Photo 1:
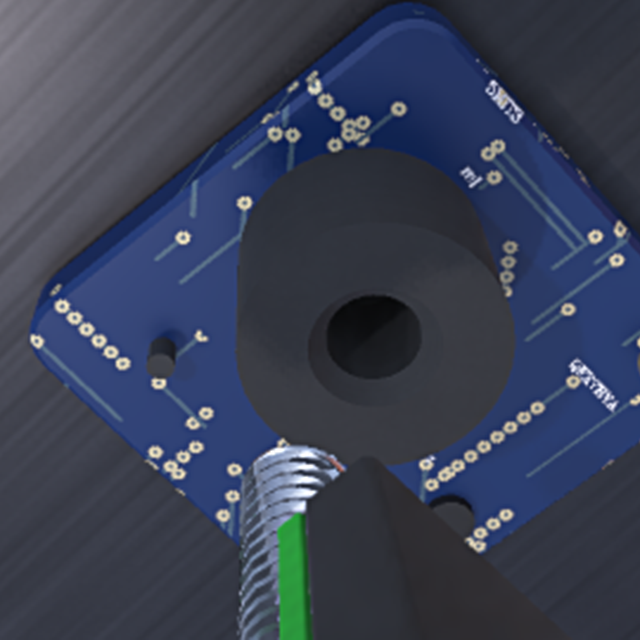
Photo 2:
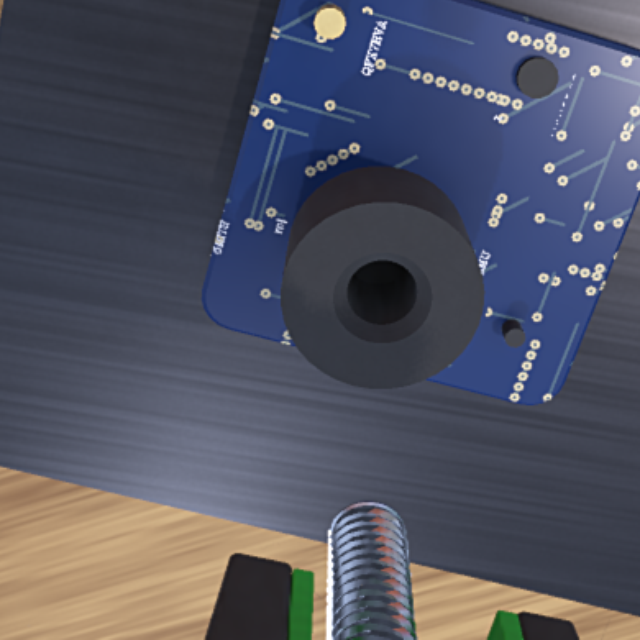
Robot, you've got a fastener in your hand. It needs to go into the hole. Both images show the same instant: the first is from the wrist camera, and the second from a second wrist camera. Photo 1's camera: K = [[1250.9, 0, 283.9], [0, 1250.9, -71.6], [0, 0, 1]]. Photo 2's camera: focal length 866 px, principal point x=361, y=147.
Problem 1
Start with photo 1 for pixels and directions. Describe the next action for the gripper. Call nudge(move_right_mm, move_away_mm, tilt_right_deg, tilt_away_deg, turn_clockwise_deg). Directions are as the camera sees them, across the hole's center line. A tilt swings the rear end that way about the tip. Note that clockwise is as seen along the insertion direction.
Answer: nudge(7.7, 9.6, 0, 0, 0)
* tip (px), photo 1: x=295, y=487
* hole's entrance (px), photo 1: x=375, y=348
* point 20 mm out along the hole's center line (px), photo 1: x=398, y=495
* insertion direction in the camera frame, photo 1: [-0.02, -0.27, 0.96]
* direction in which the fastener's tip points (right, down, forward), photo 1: [-0.02, -0.27, 0.96]
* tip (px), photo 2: x=367, y=531
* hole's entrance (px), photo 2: x=382, y=298
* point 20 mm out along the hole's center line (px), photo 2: x=391, y=378
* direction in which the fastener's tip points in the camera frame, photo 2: [-0.02, -0.27, 0.96]
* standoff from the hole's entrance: 29 mm
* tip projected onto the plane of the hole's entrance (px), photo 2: x=361, y=379
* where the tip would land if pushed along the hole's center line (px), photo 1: x=286, y=268
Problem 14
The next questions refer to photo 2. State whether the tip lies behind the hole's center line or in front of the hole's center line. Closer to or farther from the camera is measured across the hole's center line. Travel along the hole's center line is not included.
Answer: behind
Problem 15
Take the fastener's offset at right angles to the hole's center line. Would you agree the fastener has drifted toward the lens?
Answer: No
